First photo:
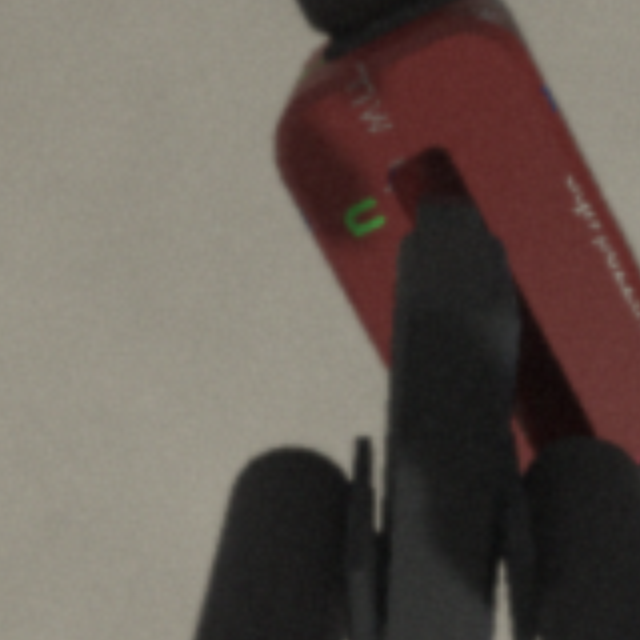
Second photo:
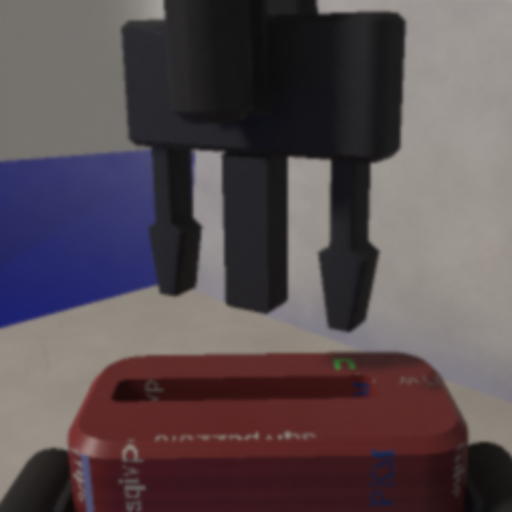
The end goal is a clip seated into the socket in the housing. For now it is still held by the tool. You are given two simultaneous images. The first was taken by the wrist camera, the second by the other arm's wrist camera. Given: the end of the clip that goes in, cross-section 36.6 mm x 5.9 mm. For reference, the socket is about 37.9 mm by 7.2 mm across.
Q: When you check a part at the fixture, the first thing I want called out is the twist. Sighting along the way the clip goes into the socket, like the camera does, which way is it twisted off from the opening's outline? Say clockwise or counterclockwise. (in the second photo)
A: clockwise
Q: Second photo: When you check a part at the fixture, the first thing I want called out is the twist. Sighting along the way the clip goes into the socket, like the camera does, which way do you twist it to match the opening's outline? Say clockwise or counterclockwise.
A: counterclockwise
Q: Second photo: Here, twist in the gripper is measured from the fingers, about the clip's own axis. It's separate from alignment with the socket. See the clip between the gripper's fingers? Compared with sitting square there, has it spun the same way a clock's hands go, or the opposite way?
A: It has spun the same way as a clock's hands, by 6°.
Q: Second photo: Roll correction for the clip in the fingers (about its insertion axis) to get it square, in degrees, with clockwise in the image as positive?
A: -6°
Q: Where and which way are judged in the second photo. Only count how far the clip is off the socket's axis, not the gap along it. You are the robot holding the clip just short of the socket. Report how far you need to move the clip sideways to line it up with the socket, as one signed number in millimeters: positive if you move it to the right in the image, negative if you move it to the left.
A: -2.2 mm
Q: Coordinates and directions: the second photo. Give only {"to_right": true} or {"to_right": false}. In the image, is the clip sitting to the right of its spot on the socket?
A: {"to_right": true}
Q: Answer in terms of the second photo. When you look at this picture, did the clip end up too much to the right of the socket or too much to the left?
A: right
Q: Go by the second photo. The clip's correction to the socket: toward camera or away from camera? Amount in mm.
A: Toward camera, 5.8 mm.
